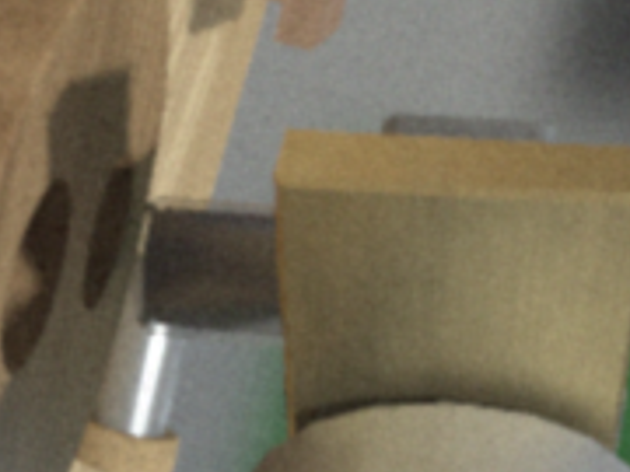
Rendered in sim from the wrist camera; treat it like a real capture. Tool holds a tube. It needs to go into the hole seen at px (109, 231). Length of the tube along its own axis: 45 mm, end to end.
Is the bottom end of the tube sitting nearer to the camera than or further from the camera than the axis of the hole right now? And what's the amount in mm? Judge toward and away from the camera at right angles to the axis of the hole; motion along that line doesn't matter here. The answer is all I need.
12.1 mm further

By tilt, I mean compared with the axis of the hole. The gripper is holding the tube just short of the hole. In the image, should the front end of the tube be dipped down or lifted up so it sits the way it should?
up

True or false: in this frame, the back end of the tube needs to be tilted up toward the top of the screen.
False

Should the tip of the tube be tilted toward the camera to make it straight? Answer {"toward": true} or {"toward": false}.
{"toward": true}

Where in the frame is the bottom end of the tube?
(148, 264)

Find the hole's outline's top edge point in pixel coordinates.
(130, 152)

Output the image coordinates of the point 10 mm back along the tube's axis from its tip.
(231, 272)

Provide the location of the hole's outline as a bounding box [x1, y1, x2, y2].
[82, 151, 134, 311]

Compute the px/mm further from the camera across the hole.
1.8

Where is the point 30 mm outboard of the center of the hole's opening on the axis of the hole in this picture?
(380, 300)

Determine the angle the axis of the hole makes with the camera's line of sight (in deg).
79

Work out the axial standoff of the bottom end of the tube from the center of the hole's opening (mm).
3.1

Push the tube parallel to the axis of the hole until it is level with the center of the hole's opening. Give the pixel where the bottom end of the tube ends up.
(123, 257)

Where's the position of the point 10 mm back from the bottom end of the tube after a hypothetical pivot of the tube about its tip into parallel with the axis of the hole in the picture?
(230, 286)
